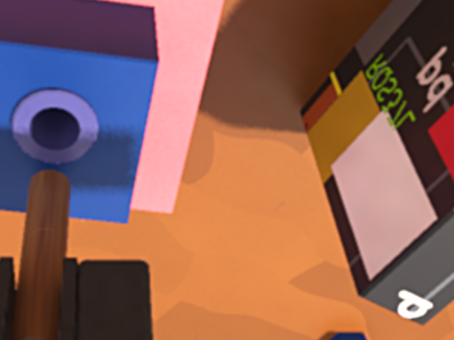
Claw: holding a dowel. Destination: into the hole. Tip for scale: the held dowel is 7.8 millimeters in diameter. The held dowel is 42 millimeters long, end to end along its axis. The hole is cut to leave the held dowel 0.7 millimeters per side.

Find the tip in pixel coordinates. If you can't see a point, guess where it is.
(50, 185)
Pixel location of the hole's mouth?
(54, 129)
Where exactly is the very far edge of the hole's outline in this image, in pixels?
(52, 150)
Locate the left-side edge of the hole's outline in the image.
(29, 126)
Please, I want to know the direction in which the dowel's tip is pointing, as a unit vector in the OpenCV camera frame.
[0.00, -0.68, 0.73]
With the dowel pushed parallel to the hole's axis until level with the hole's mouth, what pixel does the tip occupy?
(51, 176)
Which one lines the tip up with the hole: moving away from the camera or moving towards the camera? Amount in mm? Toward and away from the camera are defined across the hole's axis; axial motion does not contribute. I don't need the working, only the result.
Towards, 10.7 mm
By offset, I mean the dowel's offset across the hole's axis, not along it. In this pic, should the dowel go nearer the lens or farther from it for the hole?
Nearer
